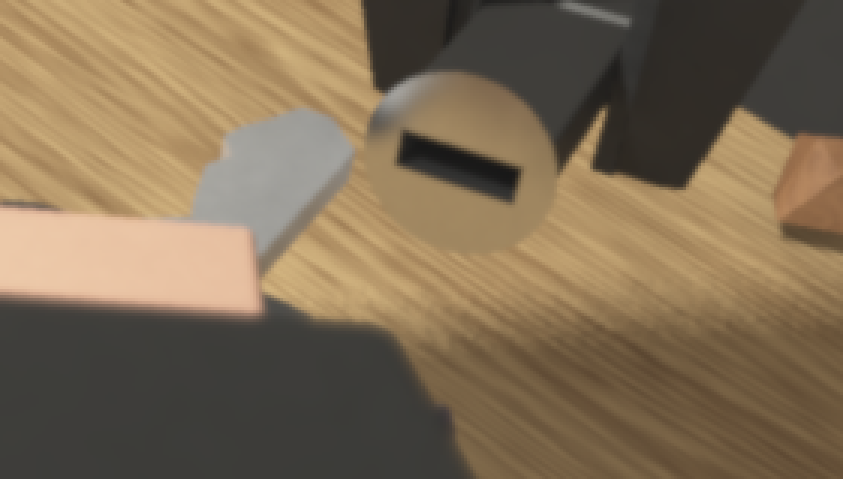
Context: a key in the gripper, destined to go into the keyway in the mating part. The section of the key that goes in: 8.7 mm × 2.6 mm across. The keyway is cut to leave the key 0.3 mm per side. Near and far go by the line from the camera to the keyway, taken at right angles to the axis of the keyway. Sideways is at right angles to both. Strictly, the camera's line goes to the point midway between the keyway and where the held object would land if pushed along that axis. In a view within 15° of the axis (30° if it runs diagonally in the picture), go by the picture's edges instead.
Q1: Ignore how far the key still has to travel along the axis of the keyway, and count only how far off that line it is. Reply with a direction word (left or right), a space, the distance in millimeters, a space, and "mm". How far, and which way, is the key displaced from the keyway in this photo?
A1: left 9.8 mm

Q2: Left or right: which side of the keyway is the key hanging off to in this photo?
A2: left
